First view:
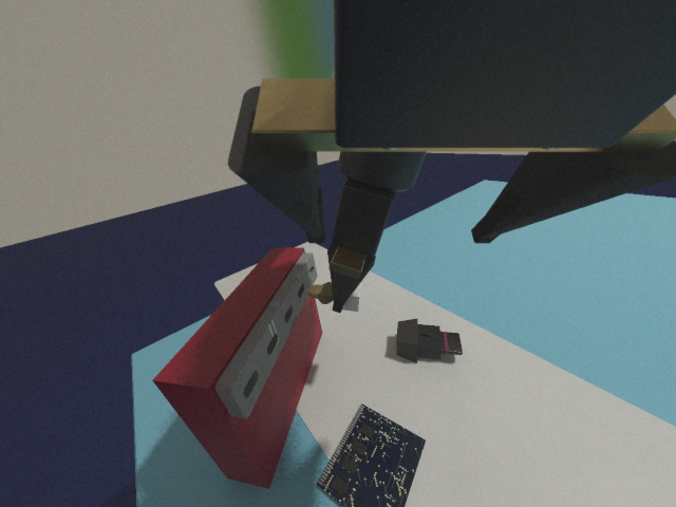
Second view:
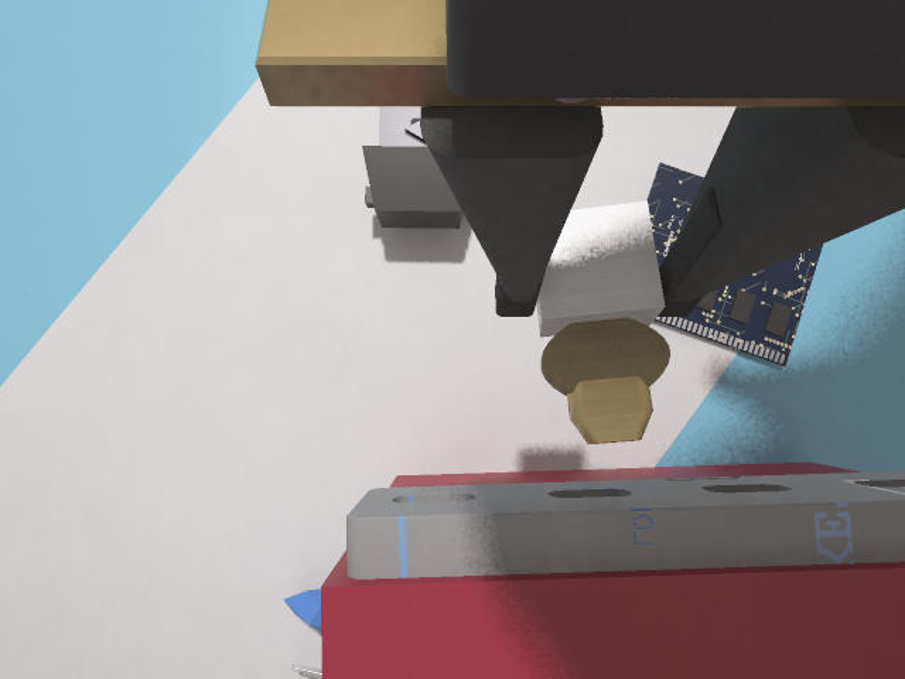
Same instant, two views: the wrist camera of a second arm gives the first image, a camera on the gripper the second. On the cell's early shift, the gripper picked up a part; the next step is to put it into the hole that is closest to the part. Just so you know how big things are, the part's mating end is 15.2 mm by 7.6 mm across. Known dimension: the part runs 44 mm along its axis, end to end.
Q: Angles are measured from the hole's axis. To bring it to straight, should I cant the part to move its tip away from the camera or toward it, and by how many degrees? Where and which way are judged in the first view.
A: Tip away from the camera, 7°
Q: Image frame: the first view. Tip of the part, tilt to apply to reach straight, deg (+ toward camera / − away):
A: -7°
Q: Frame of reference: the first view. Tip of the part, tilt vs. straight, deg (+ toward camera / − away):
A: 7°
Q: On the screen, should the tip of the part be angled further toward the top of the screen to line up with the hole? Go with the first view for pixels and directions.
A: No
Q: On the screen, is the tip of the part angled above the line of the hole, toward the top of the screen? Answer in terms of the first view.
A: Yes
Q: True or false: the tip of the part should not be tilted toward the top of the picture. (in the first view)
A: True
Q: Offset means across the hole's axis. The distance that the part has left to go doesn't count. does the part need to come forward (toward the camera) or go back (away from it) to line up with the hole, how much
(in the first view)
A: back, 5.8 mm
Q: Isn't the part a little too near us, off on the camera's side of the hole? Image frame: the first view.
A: Yes
